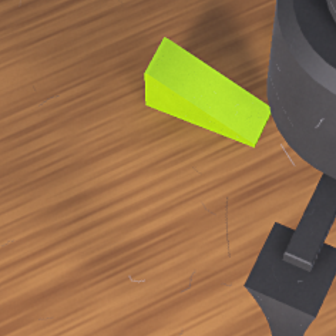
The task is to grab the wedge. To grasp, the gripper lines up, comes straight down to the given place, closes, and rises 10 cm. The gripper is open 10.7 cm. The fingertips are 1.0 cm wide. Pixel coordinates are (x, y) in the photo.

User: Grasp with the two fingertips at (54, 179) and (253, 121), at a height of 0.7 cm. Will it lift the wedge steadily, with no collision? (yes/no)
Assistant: no
